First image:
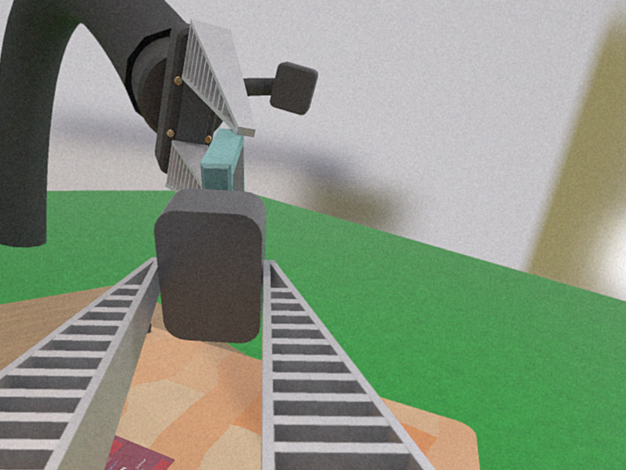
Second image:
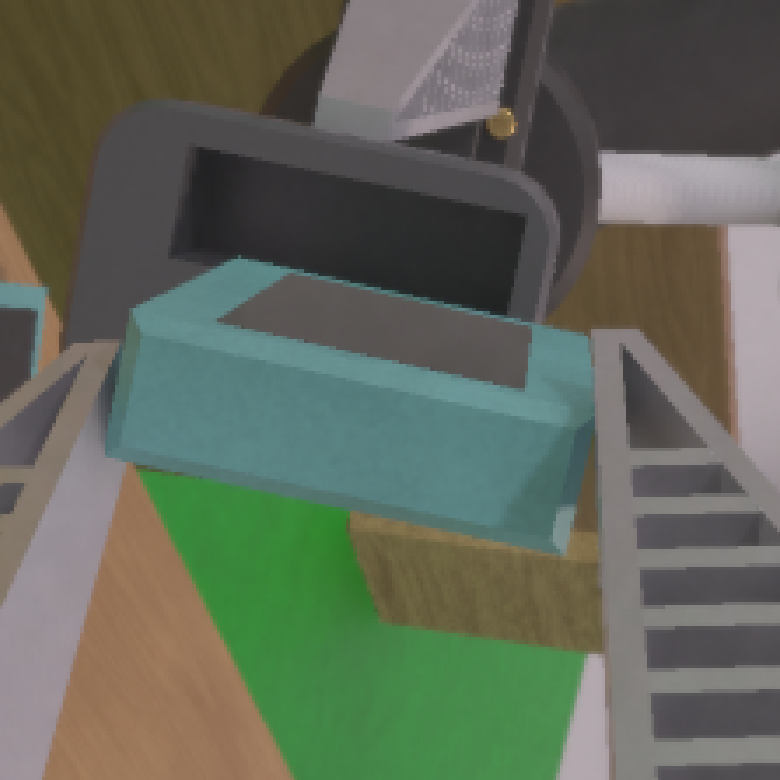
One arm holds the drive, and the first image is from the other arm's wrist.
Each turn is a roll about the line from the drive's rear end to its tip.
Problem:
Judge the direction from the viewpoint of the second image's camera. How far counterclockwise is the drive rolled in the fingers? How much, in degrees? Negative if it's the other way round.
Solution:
-14.2
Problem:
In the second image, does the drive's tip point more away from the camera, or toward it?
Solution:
away
